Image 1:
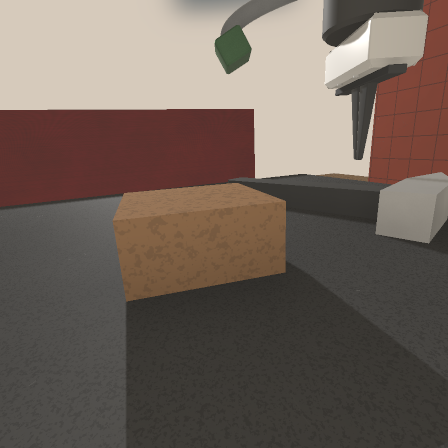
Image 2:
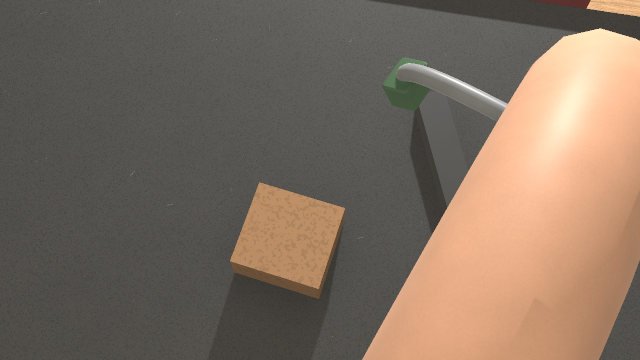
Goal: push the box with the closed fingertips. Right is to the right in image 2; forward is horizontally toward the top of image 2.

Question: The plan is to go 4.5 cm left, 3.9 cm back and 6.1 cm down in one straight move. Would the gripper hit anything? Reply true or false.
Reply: true
